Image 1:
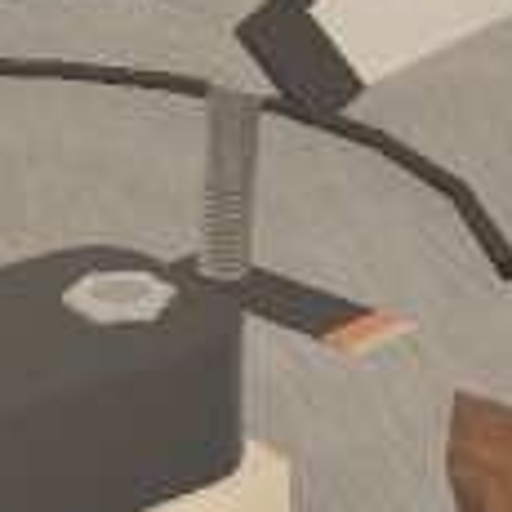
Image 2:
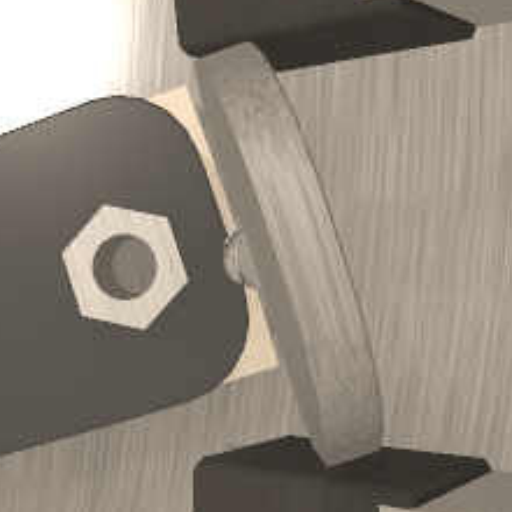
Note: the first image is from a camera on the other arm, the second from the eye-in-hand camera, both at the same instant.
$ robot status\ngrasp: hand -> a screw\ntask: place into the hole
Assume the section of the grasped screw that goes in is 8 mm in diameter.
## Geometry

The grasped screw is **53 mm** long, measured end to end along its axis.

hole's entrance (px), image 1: [119, 292]
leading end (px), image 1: [222, 270]
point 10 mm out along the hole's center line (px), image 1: [117, 227]
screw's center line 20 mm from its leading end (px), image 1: [231, 139]
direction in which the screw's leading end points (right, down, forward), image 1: [-0.01, 0.92, 0.39]
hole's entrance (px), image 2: [124, 267]
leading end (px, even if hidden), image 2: [253, 254]
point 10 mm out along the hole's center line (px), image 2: [114, 268]
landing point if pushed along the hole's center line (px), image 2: [253, 254]
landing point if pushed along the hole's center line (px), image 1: [222, 272]
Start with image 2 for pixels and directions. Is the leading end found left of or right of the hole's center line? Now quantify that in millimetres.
16 mm right
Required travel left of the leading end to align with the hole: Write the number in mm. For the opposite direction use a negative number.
16
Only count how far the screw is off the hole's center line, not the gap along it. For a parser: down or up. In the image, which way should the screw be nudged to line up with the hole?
down
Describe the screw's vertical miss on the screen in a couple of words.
Too far up
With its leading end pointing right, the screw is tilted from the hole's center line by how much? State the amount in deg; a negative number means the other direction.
-4
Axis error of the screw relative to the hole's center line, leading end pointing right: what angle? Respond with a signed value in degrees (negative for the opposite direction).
-4
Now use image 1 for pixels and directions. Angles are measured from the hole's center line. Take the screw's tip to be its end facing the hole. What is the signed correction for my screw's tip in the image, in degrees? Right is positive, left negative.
3°
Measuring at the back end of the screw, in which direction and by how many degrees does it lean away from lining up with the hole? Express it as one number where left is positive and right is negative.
-3°
